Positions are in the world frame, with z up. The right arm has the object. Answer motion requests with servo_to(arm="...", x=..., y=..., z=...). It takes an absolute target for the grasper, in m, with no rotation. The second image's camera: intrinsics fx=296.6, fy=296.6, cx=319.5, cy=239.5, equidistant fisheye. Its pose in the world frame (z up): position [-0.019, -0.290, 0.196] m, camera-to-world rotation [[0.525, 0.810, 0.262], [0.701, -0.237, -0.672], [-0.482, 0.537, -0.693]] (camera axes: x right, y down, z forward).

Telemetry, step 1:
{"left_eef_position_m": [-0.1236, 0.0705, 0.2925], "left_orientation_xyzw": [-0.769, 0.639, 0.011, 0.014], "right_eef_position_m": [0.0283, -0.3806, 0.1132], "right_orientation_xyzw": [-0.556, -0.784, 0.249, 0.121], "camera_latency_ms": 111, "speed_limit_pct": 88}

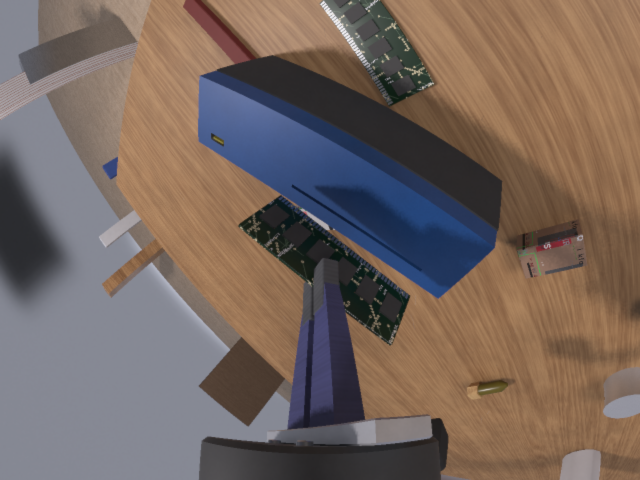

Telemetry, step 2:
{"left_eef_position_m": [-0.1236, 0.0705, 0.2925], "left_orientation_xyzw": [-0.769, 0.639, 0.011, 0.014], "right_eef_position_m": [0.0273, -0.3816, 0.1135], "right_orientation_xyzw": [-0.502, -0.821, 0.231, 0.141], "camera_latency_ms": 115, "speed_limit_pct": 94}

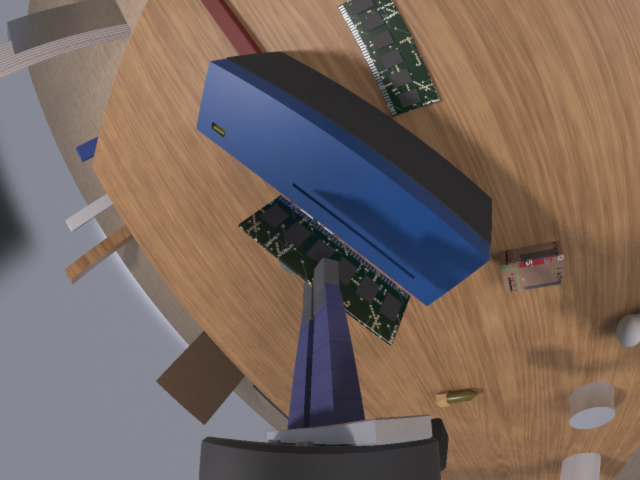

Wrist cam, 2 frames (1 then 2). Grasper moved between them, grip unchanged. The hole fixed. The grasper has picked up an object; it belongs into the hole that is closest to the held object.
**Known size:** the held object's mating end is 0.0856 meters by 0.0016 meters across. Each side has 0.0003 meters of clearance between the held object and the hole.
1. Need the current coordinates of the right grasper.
[0.0273, -0.3816, 0.1135]
